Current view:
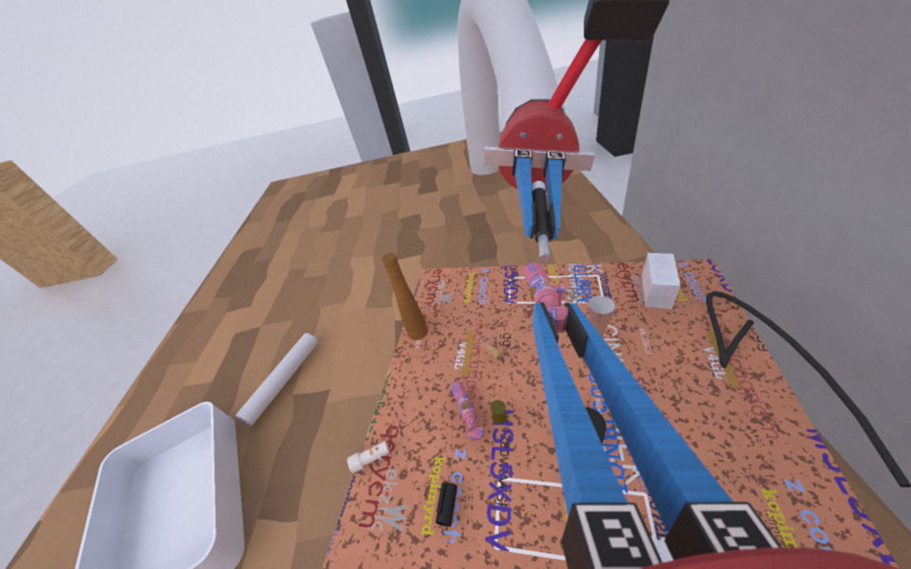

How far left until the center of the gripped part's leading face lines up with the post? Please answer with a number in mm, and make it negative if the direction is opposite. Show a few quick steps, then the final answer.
Leading end at [533, 271], post at [544, 258]
Gap along the axis ≈ 3.9 mm
Pushed straight on, it lands at [533, 267]
Its miss has a component of 12.2 px left
Scale that way ≈ 1.51 px/mm
Offset = 12.2 / 1.51 = 8.1 mm
So: -8.1
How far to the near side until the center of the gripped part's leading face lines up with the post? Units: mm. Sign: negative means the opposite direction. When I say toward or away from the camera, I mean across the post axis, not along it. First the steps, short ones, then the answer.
Leading end at [533, 271], post at [544, 258]
Gap along the axis ≈ 3.9 mm
Pushed straight on, it lands at [533, 267]
Its miss has a component of 8.0 px to the far side
Scale that way ≈ 1.12 px/mm
Offset = 8.0 / 1.12 = 7.1 mm
So: +7.1
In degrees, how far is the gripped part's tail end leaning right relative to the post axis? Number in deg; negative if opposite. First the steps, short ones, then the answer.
Leading end at [533, 271]
50 mm back along its center line: [552, 311]
If it were straight, that would be at [536, 328]
The difference has a component of 16.8 px right
At about 1.82 px/mm, that's 16.8 / 1.82 = 9.2 mm
Its tail end leans asin(9.2 / 50) = 11° that way, so its leading end points left
So: +11
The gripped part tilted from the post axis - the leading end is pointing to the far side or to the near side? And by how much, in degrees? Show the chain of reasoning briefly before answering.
Leading end at [533, 271]
50 mm back along its center line: [552, 311]
If it were straight, that would be at [536, 328]
The difference has a component of 13.2 px to the near side
At about 1.15 px/mm, that's 13.2 / 1.15 = 11.5 mm
Its tail end leans asin(11.5 / 50) = 13° that way, so its leading end points to the far side
So: 13 deg to the far side
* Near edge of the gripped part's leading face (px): [532, 262]
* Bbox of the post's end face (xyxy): [539, 254, 550, 262]
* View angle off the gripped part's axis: 30 deg
